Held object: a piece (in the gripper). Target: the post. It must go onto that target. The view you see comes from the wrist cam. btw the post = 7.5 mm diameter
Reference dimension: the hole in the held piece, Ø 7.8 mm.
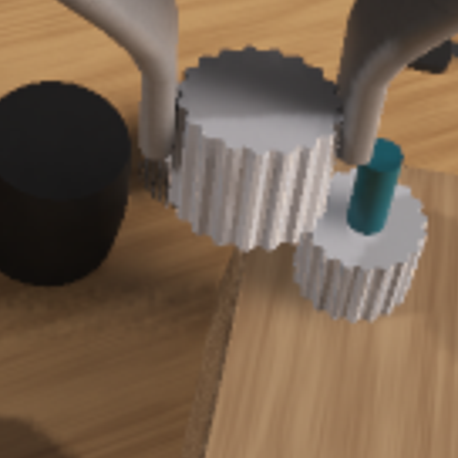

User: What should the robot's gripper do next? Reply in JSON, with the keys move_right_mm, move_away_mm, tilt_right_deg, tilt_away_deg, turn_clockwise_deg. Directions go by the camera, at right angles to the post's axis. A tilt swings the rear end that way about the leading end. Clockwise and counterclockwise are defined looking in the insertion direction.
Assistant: {"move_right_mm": 20.1, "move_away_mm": 27.0, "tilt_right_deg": 0, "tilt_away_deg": -10, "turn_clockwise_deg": 0}
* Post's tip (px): (382, 155)
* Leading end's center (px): (246, 193)
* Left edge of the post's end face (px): (361, 150)
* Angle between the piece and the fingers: 10°
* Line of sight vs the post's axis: 40°
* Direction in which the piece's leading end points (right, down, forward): [-0.07, 0.74, 0.67]
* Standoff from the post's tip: 17.8 mm
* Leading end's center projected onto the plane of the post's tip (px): (239, 259)
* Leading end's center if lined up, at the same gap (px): (399, 86)
